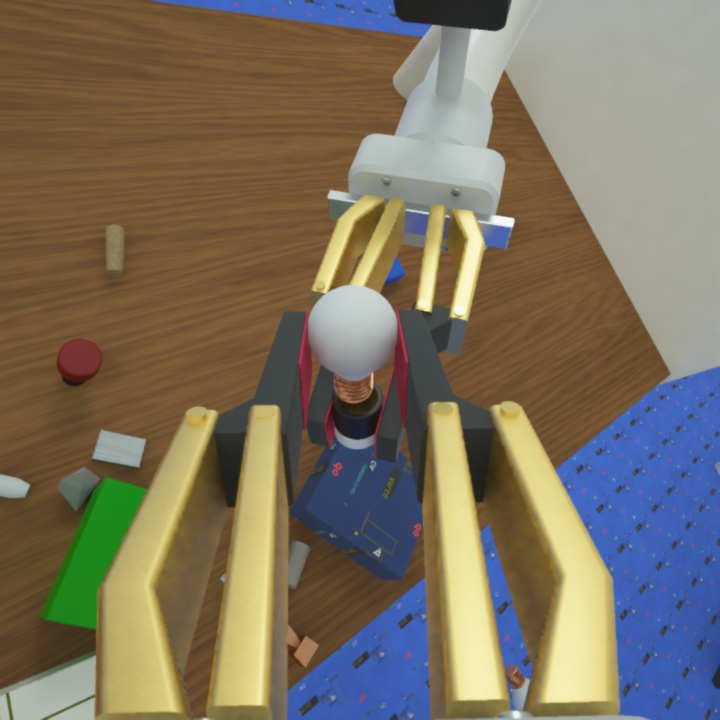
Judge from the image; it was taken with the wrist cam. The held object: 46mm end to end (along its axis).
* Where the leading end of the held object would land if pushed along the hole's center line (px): [353, 393]

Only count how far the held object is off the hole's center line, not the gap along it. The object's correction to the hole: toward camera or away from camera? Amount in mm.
Toward camera, 1 mm.

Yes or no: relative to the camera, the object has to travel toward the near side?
Yes
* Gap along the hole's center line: 3 mm
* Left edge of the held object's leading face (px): [335, 388]
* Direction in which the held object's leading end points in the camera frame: [0.00, 0.63, 0.78]
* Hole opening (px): [357, 396]
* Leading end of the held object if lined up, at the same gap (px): [357, 391]
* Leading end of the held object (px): [353, 388]
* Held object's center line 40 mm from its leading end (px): [352, 312]
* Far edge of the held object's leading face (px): [353, 374]
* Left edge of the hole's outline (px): [336, 396]
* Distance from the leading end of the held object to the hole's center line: 2 mm
